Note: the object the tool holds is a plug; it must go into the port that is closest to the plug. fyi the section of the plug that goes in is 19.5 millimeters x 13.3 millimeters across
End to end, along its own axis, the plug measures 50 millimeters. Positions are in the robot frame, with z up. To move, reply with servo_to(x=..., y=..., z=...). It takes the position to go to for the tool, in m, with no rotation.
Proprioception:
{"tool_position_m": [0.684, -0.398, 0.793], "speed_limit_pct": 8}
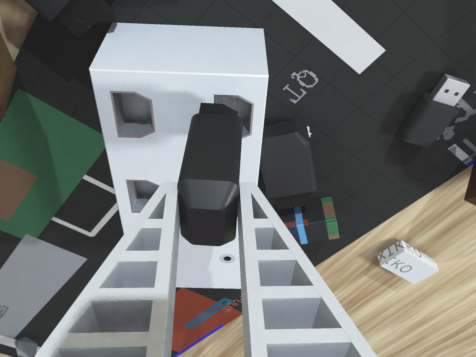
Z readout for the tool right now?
0.793
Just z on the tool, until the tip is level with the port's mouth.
servo_to(x=0.684, y=-0.398, z=0.785)
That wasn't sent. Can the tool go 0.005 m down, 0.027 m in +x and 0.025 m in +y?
servo_to(x=0.711, y=-0.373, z=0.788)
